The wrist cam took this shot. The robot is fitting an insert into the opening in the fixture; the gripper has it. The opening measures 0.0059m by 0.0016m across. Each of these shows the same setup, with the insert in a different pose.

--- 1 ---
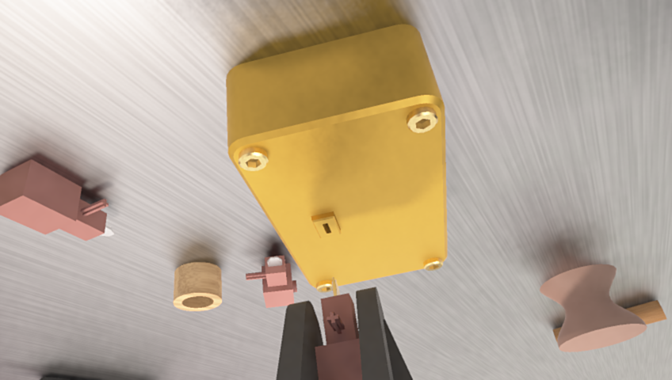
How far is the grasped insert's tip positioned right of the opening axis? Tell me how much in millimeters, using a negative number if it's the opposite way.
0.0
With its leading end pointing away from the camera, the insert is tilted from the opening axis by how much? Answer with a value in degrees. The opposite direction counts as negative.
0
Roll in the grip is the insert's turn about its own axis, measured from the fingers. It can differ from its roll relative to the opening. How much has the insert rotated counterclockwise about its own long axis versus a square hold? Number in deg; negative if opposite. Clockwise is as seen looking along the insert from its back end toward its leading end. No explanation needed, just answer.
0
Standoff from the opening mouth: 15.3 mm

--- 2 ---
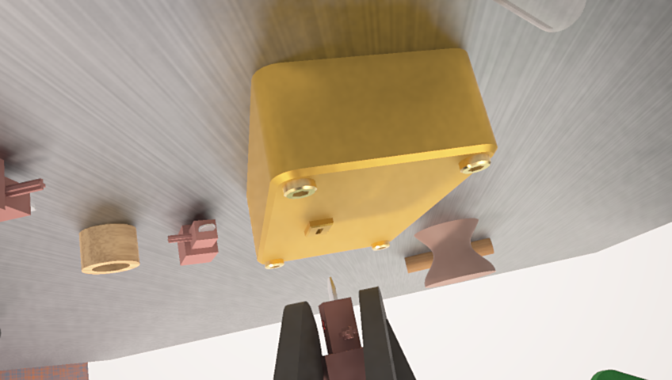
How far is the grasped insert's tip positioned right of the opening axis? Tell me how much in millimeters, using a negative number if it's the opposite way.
+0.1
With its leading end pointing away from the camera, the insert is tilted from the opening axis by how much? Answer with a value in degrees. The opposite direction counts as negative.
0
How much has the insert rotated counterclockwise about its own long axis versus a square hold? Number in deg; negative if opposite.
-19
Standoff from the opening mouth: 12.5 mm

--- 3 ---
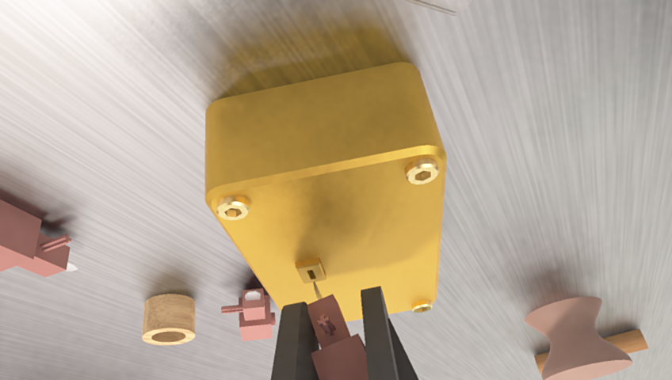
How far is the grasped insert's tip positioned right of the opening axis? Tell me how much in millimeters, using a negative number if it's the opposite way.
+0.6
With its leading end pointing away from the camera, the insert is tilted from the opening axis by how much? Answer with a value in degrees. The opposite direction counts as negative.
+1
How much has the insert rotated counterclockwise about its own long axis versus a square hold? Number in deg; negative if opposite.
0
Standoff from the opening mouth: 0.7 mm
